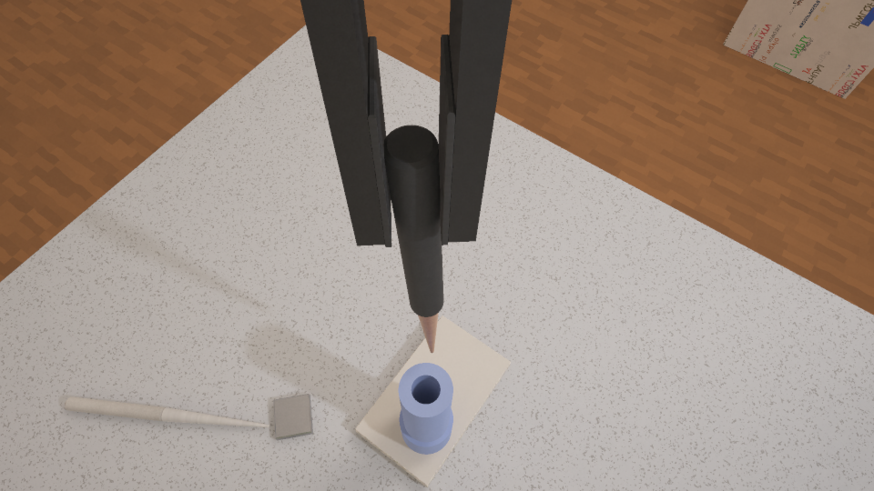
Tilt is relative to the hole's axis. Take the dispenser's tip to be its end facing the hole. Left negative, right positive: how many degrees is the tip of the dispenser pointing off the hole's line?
2.1°
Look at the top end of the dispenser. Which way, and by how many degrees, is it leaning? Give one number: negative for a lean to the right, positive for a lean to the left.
+2.1°
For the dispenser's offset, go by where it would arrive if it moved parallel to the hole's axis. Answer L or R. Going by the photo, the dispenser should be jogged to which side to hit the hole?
L
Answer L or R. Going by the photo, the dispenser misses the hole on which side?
R
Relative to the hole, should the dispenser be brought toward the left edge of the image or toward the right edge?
It should be brought toward the left edge.
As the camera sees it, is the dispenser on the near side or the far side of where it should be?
the far side
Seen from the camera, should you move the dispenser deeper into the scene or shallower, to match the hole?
Shallower
